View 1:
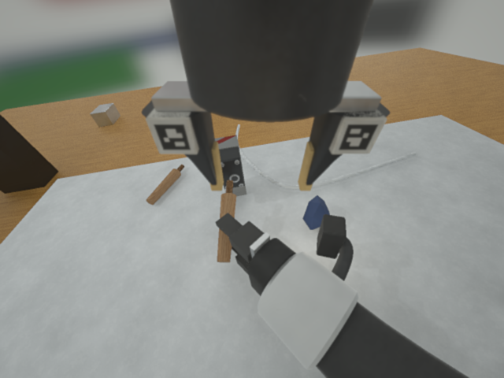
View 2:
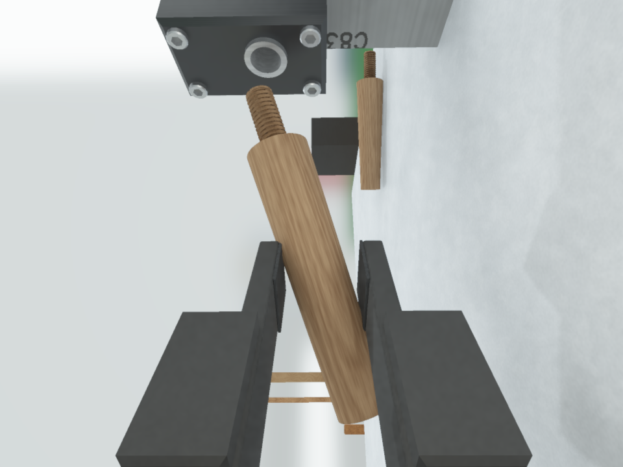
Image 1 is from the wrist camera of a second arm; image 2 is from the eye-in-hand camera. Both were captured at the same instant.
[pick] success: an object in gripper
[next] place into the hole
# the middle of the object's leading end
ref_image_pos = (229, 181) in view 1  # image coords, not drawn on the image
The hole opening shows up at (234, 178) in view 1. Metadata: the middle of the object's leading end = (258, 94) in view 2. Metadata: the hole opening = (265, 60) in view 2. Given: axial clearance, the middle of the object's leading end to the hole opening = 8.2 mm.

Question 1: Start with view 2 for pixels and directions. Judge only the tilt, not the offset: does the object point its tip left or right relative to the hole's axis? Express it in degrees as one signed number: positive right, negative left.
-19.9
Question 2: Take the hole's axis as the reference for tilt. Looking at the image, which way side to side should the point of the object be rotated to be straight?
Right
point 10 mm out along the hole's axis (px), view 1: (235, 183)
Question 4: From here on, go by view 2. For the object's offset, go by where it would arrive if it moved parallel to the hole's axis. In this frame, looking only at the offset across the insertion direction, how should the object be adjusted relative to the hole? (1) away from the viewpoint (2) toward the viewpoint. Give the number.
2
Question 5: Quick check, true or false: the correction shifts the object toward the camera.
True
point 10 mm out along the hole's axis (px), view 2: (264, 81)
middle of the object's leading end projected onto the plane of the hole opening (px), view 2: (260, 77)
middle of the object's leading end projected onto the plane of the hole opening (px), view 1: (229, 178)
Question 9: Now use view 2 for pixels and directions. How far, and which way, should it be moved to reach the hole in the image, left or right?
1.5 mm right
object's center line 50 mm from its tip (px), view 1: (227, 214)
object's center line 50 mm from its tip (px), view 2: (301, 222)
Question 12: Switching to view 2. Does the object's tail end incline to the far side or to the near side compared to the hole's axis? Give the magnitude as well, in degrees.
far side, 7.4 degrees
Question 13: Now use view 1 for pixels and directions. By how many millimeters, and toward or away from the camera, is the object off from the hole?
2.6 mm toward the camera.
